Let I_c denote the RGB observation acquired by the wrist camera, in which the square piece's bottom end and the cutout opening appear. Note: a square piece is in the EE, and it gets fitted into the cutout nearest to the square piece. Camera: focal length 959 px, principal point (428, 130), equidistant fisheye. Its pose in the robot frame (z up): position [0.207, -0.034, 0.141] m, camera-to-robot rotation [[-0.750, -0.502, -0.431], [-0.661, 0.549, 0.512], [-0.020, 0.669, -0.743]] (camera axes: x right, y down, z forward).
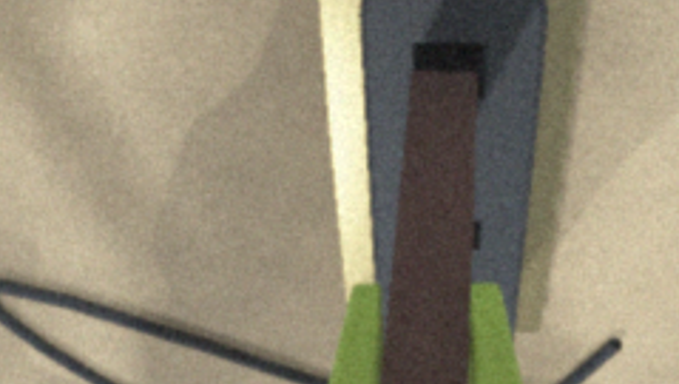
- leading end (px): (444, 96)
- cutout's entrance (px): (449, 72)
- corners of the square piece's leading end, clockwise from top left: (411, 70), (477, 73), (475, 120), (412, 118)
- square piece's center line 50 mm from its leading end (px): (425, 381)
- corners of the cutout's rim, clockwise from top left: (415, 44), (484, 45), (482, 99), (415, 98)
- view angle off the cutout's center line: 38°
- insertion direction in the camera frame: [0.02, -0.67, 0.74]

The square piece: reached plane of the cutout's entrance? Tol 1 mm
yes
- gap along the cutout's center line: 0.6 mm
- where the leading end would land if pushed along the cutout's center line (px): (444, 93)

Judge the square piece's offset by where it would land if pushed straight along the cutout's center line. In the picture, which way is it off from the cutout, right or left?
left

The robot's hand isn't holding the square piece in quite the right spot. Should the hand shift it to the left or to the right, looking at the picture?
It should shift it to the right.

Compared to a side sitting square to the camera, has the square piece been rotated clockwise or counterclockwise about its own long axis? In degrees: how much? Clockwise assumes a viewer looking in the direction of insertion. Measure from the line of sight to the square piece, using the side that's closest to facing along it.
counterclockwise, 2°

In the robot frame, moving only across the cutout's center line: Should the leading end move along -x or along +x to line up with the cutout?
+x

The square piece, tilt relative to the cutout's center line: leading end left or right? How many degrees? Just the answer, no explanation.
right, 2°

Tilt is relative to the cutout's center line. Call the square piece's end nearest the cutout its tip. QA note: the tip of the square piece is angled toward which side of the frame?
Right

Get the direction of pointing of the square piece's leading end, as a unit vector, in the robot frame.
[0.01, -0.06, -1.00]

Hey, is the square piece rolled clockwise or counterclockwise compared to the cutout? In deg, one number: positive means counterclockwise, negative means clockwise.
0

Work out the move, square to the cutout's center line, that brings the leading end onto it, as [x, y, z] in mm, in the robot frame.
[2.2, -3.7, 0.0]

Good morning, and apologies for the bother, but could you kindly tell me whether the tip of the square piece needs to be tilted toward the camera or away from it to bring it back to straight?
Away

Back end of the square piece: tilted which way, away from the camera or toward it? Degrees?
Away from the camera, 3°

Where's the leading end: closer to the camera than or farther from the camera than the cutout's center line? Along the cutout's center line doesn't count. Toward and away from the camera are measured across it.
farther

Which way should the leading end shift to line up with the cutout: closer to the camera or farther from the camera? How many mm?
closer, 4.2 mm
